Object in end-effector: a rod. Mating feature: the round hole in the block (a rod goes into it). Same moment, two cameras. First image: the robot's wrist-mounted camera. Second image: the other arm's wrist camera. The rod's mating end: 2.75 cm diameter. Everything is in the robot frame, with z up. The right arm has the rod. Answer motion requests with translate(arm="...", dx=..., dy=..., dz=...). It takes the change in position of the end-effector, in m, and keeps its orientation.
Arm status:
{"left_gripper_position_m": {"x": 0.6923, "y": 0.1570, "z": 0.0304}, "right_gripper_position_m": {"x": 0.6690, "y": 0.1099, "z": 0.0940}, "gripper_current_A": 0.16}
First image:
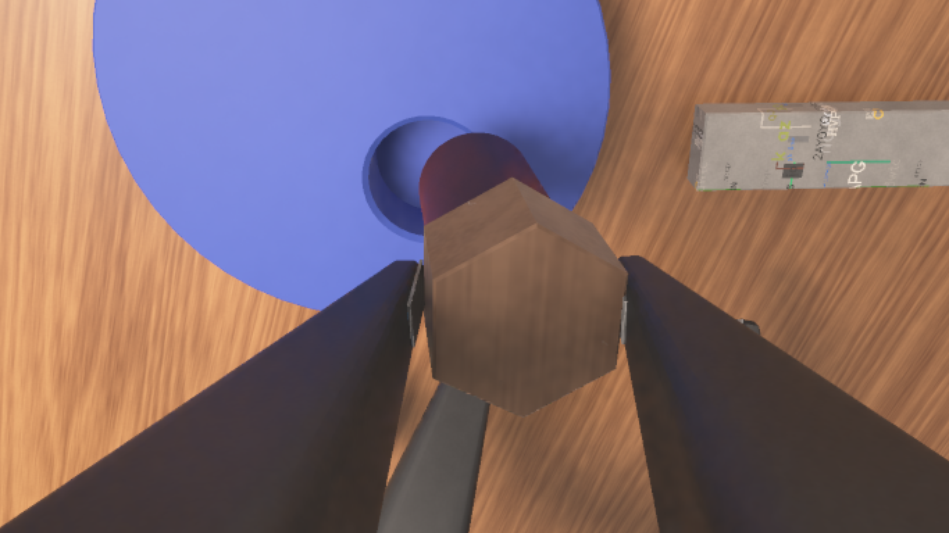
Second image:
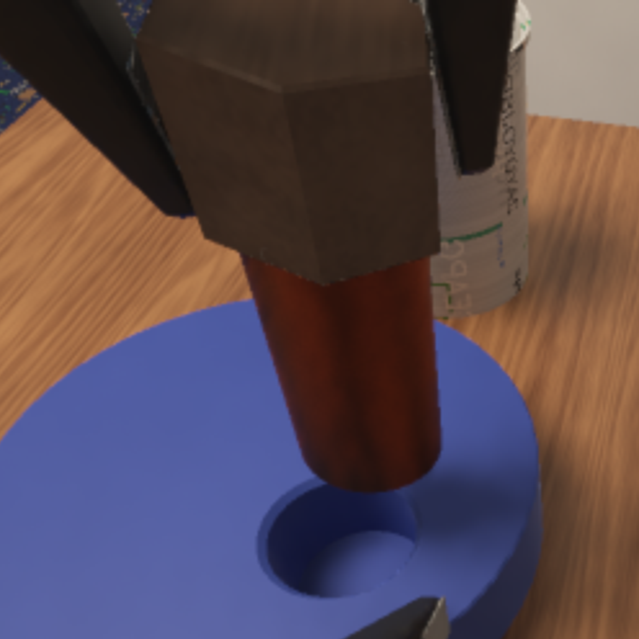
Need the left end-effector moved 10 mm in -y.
translate(arm="left", dx=0.0000, dy=-0.0100, dz=0.0000)
